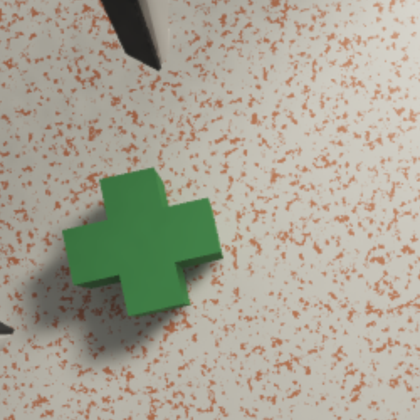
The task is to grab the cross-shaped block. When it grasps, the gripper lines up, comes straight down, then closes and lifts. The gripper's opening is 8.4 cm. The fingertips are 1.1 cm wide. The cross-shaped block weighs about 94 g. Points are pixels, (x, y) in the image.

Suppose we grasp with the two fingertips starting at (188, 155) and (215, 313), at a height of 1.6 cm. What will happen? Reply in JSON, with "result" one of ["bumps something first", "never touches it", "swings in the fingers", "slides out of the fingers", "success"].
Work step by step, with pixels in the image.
Way in: clear.
The fingers overlap it by 1.7 cm from their tips.
Width at the pads: 2.7 cm
Once gripped, the pads press on it head-on.
Weight: about 94 g
Center of mass: (147, 245), 2.9 cm horizontally from the middle of where it's gripped
The pads can hold that.
Answer: {"result": "success"}
